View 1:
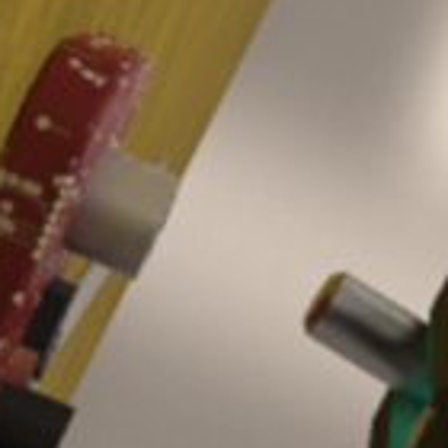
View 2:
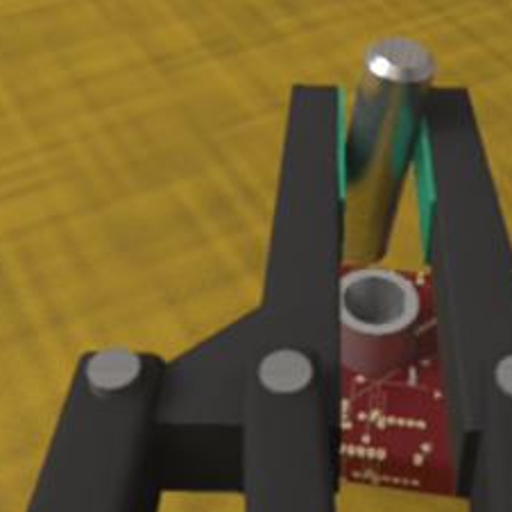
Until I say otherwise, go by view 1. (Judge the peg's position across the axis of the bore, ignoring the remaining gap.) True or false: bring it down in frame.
True
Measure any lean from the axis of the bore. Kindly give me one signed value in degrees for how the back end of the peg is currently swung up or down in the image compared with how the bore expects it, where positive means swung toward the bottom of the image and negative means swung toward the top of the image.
+7°
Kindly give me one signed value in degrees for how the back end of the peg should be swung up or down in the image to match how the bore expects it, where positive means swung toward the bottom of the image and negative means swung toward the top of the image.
-7°
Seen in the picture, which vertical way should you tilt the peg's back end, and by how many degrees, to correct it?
Up, 7°
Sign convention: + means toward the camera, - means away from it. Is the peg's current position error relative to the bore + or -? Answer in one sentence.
The error is +.
